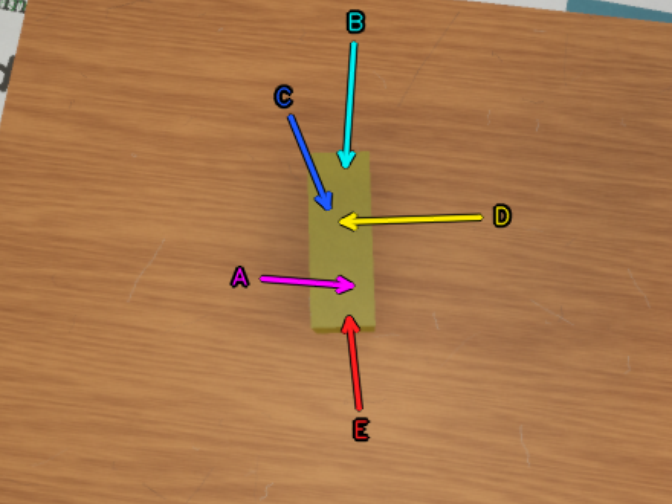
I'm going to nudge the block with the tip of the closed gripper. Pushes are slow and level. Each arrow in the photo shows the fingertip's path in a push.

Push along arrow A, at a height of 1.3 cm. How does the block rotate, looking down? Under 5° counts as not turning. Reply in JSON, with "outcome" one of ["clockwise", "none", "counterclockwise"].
{"outcome": "counterclockwise"}
